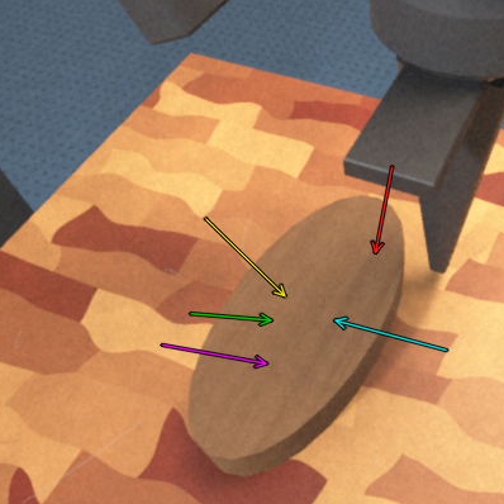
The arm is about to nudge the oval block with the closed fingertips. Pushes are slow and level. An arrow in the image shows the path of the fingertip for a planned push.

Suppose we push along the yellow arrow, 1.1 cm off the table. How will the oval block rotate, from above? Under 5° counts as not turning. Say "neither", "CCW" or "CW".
neither
